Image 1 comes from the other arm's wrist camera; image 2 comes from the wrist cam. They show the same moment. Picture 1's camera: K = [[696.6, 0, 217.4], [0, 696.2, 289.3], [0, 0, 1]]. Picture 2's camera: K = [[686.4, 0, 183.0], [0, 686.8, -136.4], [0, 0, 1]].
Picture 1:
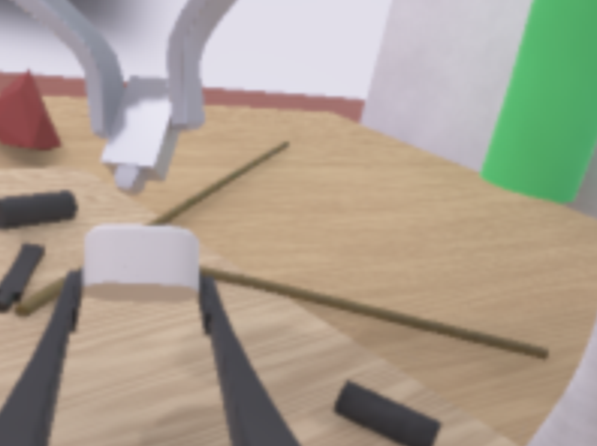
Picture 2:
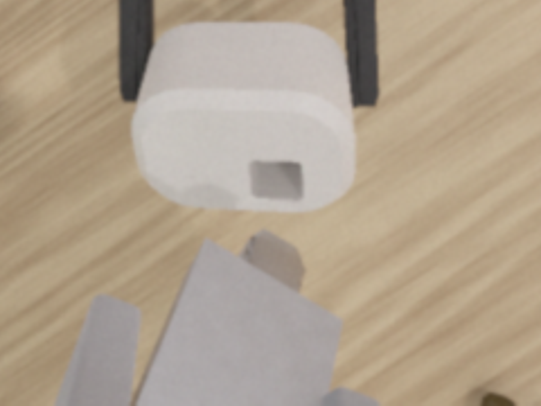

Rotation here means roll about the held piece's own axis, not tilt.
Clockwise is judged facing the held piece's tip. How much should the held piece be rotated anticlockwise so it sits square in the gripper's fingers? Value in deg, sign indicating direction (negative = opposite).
0
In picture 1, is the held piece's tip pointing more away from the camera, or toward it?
Toward
